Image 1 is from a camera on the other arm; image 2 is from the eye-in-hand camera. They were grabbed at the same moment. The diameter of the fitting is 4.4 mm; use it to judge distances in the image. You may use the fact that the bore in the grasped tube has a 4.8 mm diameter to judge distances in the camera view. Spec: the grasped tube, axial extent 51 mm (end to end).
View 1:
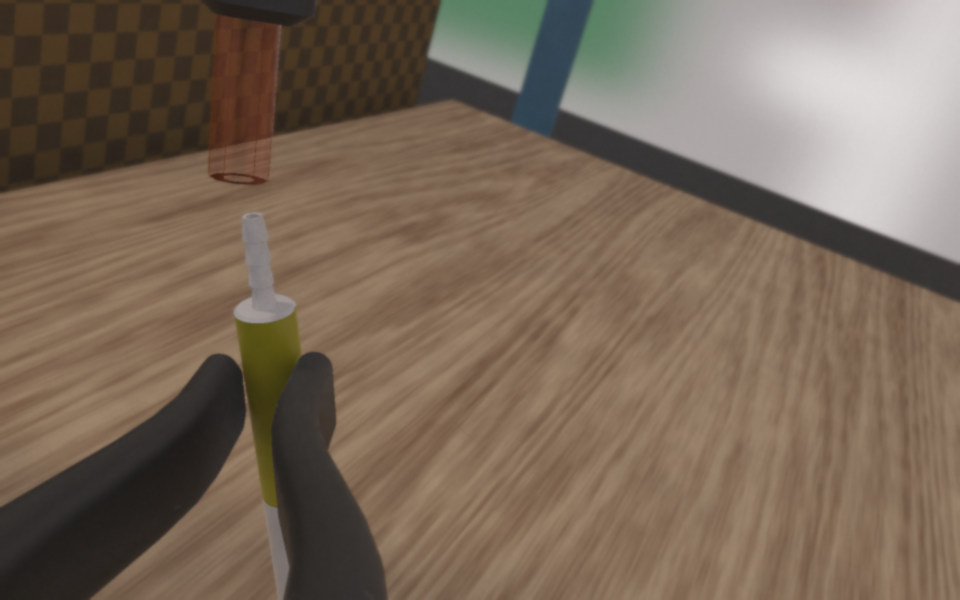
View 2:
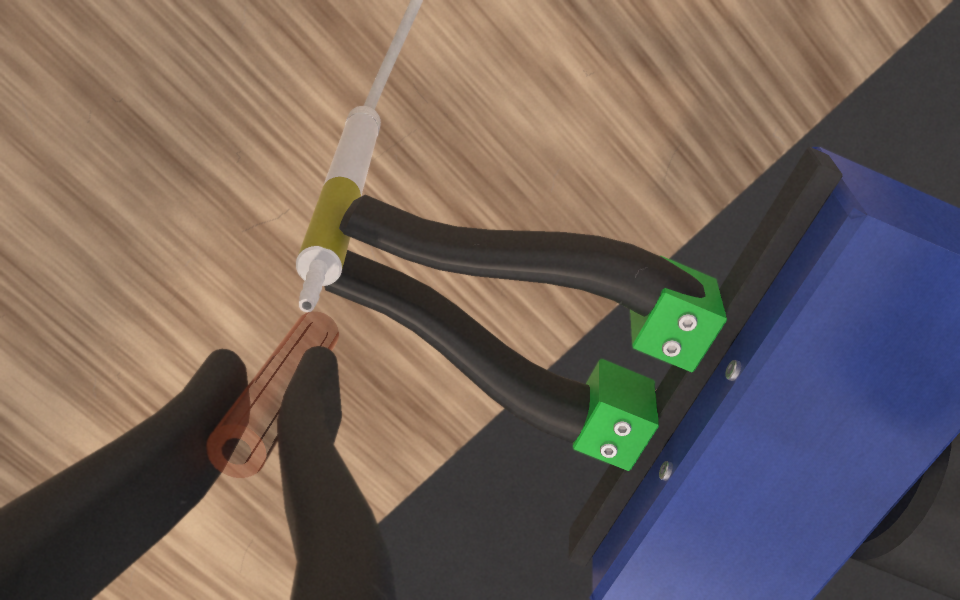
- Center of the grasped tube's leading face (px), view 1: (238, 178)
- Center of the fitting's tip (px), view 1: (252, 216)
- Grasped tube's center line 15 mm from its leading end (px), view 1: (244, 85)
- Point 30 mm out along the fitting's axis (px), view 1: (227, 34)
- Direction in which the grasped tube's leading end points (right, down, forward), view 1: [-0.15, 0.95, 0.29]
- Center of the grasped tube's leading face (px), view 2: (317, 331)
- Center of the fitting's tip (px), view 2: (306, 305)
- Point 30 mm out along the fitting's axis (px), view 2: (280, 388)
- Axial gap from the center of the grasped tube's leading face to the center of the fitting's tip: 7.9 mm
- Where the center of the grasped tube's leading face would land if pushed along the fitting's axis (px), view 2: (322, 312)
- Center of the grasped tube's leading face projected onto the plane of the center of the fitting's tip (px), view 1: (245, 224)
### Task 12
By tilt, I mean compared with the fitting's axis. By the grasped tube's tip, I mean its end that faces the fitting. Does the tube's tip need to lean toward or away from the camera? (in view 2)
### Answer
It needs to lean toward the camera.
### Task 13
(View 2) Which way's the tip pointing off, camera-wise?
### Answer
Away from the camera.
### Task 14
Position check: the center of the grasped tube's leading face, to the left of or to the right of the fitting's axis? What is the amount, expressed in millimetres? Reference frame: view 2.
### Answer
Right, 3.7 mm
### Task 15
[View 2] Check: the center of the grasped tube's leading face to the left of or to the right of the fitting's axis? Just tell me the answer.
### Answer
Right
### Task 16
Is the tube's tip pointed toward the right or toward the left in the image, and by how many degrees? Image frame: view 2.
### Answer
Toward the right, 8°
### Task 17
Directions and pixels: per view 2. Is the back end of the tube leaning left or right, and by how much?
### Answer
Left, 8°
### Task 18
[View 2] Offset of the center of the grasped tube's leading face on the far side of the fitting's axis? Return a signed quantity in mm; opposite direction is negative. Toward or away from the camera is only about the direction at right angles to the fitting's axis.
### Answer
0.5
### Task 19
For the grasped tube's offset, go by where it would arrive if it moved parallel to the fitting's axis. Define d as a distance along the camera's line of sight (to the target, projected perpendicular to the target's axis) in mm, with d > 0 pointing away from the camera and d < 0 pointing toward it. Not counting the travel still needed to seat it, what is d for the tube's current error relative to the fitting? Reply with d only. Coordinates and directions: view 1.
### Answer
-3.5
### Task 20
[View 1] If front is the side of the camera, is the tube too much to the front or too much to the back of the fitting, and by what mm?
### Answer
Too much to the front, 3.5 mm.
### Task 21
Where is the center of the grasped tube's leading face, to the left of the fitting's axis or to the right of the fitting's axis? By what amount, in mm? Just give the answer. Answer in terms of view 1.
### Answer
Left, 1.4 mm
